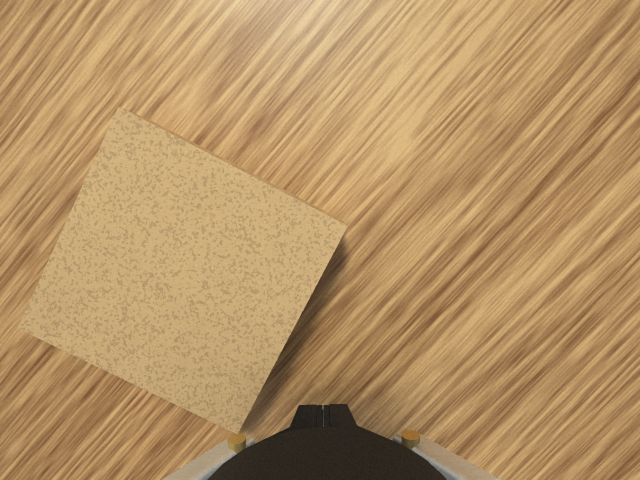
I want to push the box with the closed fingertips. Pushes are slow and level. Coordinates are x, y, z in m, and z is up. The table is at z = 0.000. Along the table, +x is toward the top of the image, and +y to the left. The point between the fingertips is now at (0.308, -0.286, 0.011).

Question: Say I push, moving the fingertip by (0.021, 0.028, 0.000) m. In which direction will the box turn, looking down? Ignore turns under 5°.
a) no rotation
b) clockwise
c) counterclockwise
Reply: b

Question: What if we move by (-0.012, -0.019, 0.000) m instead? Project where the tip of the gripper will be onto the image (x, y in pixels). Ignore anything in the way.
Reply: (383, 460)
